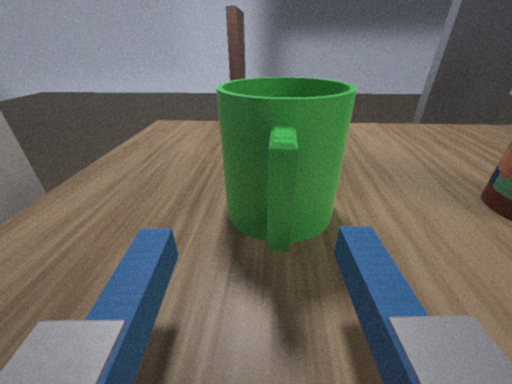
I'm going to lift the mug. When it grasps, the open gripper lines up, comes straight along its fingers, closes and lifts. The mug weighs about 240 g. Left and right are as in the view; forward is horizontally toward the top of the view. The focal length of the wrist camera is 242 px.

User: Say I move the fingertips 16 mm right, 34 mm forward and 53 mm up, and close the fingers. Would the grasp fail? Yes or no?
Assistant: Yes

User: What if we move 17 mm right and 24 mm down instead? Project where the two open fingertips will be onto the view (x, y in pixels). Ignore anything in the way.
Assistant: [219, 276] and [362, 274]

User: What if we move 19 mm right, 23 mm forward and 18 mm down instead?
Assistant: [225, 235] and [351, 234]
